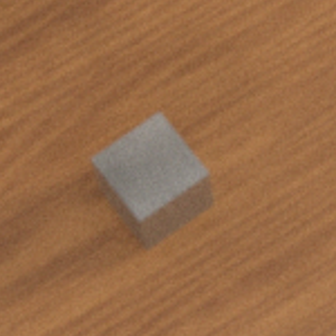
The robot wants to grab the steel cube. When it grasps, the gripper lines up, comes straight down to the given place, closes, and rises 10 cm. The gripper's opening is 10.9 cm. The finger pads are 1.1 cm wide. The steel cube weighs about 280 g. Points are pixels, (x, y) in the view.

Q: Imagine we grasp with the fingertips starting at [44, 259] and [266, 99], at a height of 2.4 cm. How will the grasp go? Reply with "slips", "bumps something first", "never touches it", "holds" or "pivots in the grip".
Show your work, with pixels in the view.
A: Way in: clear.
The fingers overlap it by 0.9 cm from their tips.
Width at the pads: 3.2 cm
Once gripped, the pads press on it head-on.
Weight: about 280 g
Center of mass: [153, 182], 0.2 cm horizontally from the middle of where it's gripped
The pads can hold that.
Answer: holds
